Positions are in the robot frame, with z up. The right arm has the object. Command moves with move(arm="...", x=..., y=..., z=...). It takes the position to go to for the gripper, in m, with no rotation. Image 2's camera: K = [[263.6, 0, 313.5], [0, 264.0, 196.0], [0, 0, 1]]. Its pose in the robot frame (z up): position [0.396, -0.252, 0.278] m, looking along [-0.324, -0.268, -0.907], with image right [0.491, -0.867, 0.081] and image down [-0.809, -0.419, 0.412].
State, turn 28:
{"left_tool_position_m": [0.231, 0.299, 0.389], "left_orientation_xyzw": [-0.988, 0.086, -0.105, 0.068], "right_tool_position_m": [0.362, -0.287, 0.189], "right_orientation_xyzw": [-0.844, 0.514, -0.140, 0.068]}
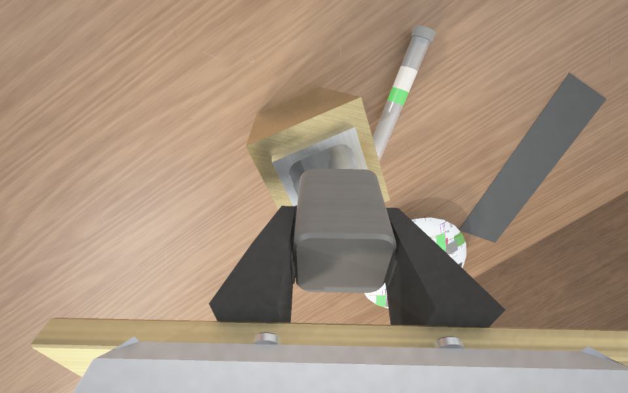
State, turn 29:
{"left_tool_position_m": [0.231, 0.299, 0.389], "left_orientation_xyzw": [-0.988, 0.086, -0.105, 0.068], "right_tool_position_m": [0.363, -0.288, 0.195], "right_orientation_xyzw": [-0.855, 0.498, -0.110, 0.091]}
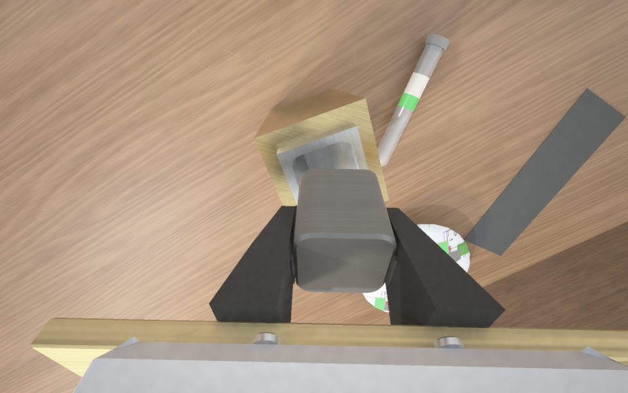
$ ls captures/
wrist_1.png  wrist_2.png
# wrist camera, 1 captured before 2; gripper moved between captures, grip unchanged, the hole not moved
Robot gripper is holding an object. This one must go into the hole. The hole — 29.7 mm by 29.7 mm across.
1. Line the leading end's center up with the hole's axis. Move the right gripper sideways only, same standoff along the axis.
move(arm="right", x=0.363, y=-0.288, z=0.195)
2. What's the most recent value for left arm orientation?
[-0.988, 0.086, -0.105, 0.068]
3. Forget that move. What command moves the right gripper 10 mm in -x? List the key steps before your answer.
Now at [0.363, -0.288, 0.195]
Move by [-0.010, 0.000, 0.000]
x: 0.363 - 0.010 = 0.353
y: -0.288 + 0.000 = -0.288
z: 0.195 + 0.000 = 0.195
Answer: move(arm="right", x=0.353, y=-0.288, z=0.195)
